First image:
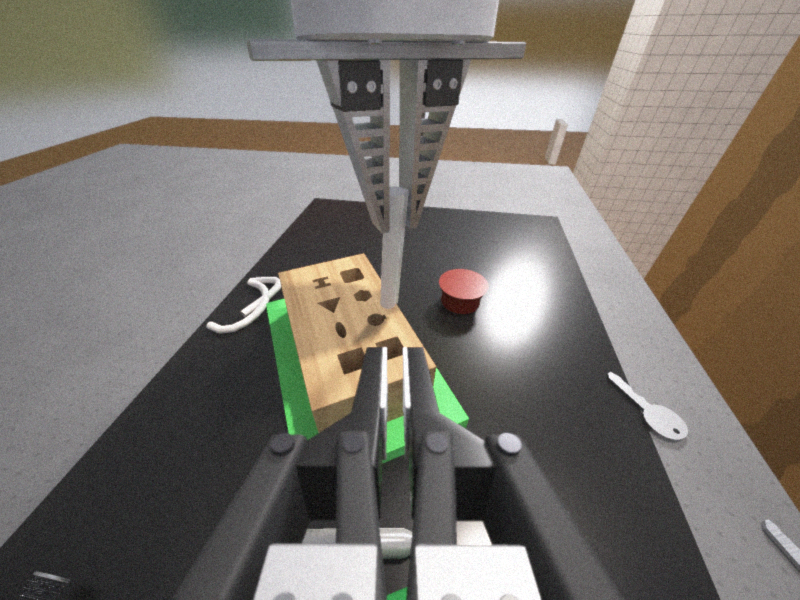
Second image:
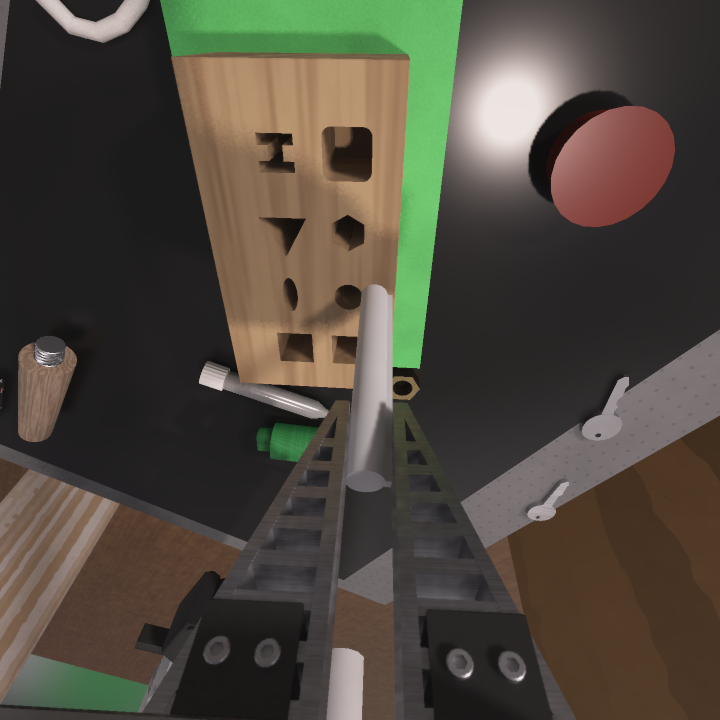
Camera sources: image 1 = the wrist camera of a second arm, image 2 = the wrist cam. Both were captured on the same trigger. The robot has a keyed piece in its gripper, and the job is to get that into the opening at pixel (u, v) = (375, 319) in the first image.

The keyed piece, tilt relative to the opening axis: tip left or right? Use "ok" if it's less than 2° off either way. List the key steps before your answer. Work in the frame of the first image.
Tip at (387, 303)
50 mm back along its center line: (391, 246)
If it were straight, that would be at (386, 242)
The difference has a component of 4.4 px right
At about 1.65 px/mm, that's 4.4 / 1.65 = 2.7 mm
Its tail end leans asin(2.7 / 50) = 3° that way, so its tip points left
=> left

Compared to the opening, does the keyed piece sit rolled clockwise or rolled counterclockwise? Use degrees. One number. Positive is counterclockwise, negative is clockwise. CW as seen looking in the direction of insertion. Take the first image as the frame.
-7

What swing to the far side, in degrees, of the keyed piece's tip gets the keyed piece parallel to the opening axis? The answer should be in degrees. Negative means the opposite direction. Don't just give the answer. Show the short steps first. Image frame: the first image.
If it were straight, the keyed piece would be seen about 48° from end-on
It's seen about 43° from end-on
Its tail end leans 48 - 43 = 5° to the near side, so its tip points to the far side
=> -5

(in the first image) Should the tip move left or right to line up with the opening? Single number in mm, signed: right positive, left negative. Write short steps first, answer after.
Tip at (387, 303), opening at (375, 319)
Gap along the axis ≈ 7.1 mm
Pushed straight in, it lands at (387, 310)
Its miss has a component of 12.4 px right
Scale that way ≈ 1.4 px/mm
Offset = 12.4 / 1.4 = 8.9 mm
=> -8.9

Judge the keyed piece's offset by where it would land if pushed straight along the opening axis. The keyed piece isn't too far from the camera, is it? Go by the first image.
Yes, it is.
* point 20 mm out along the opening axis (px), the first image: (374, 298)
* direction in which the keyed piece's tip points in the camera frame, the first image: [-0.05, 0.70, 0.72]
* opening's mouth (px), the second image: (348, 297)
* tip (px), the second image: (374, 295)
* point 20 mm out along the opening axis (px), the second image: (343, 322)
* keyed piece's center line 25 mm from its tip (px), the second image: (372, 334)
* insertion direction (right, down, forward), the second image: [0.07, -0.61, 0.79]
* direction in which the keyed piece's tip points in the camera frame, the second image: [0.05, -0.69, 0.73]
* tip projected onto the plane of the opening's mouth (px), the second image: (375, 287)

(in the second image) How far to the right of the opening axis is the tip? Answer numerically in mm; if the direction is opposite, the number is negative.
10.7

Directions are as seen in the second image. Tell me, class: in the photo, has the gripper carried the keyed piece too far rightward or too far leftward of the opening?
It has carried it too far rightward.
